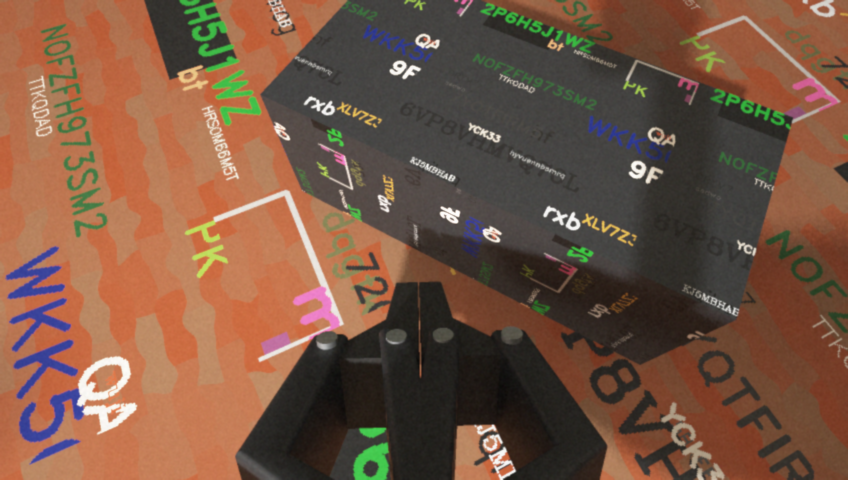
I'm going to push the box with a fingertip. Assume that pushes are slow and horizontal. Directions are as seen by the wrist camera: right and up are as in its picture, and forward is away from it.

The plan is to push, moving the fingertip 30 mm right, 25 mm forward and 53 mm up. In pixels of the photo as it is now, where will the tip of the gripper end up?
(509, 145)

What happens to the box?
It slides along with almost no turn.
